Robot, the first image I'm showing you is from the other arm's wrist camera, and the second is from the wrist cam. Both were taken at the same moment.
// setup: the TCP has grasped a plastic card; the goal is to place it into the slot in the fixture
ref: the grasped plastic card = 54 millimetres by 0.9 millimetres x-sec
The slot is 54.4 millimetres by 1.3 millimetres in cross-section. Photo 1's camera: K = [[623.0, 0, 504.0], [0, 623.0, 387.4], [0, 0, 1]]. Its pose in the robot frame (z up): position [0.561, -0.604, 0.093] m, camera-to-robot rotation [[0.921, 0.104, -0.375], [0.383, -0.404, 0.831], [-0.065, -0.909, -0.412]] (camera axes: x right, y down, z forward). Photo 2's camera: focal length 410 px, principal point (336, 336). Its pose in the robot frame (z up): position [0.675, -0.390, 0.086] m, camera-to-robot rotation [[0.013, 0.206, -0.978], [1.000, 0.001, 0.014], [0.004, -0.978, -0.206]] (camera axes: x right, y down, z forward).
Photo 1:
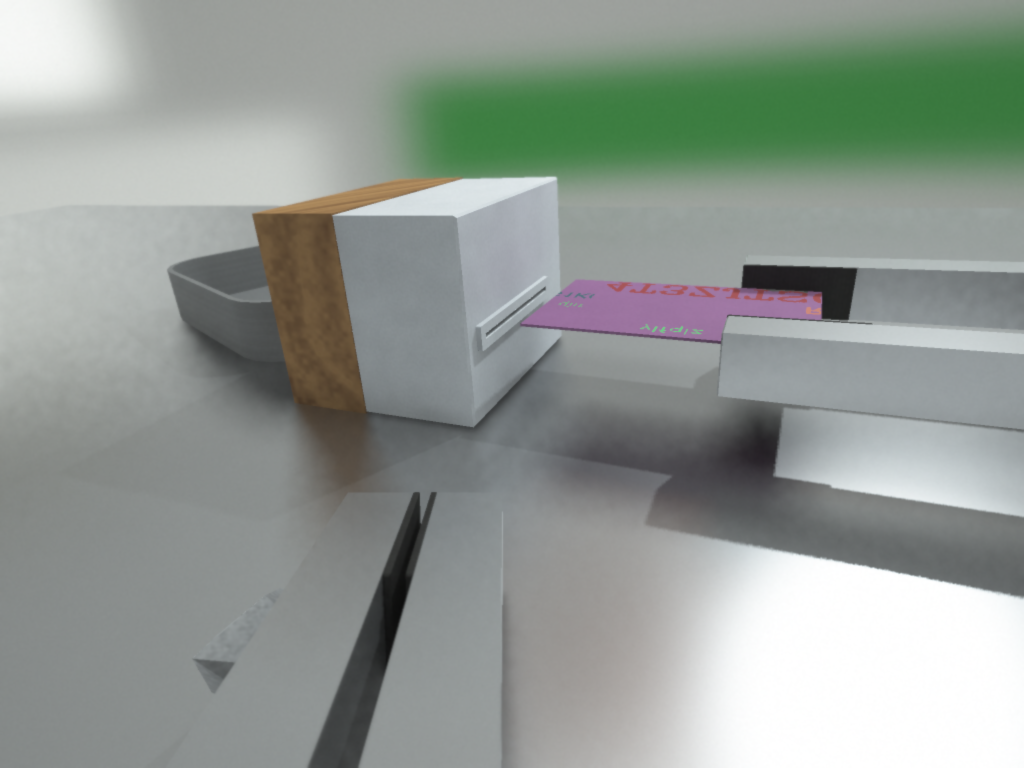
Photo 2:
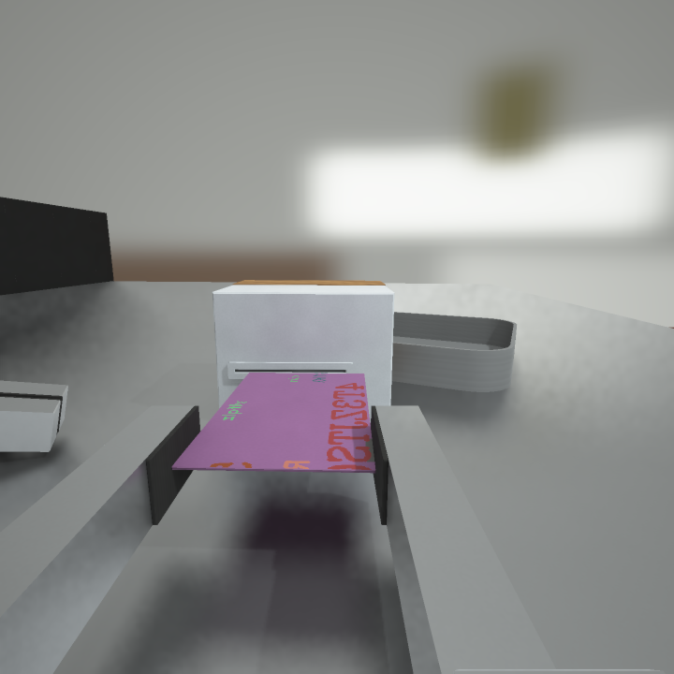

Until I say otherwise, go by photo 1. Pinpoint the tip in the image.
(550, 300)

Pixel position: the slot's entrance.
(519, 309)

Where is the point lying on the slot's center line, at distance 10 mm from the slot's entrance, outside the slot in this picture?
(546, 311)

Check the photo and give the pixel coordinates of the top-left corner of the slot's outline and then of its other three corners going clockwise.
(487, 332), (544, 287), (544, 291), (487, 336)

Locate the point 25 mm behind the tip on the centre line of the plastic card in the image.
(619, 305)

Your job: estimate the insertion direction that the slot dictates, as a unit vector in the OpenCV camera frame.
[-0.92, -0.11, 0.39]

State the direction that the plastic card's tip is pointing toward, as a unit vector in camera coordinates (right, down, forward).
[-0.90, -0.12, 0.41]

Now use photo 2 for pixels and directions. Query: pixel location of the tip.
(306, 373)

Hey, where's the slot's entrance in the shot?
(290, 371)

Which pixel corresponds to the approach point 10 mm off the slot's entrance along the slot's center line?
(288, 377)

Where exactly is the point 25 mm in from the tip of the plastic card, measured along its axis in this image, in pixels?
(300, 391)

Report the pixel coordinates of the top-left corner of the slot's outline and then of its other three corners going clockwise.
(236, 369), (344, 370), (344, 372), (236, 372)

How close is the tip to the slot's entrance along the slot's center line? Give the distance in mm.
8.7 mm

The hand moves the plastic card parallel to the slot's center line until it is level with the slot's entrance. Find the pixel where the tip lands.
(307, 368)

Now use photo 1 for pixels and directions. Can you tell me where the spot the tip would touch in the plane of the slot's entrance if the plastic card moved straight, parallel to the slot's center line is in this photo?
(527, 299)

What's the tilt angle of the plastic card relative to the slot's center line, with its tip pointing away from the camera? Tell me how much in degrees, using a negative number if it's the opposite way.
+2

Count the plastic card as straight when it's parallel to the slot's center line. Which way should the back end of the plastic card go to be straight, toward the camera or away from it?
Away from the camera, by 2°.

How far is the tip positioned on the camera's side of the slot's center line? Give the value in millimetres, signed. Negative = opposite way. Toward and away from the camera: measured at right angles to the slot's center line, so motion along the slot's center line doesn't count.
-7.7

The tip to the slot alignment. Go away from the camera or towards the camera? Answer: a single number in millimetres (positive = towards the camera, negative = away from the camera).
+7.7

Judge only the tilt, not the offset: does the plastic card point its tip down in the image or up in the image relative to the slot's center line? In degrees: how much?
1° up

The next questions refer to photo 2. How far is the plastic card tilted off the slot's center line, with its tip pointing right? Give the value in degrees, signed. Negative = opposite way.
+2
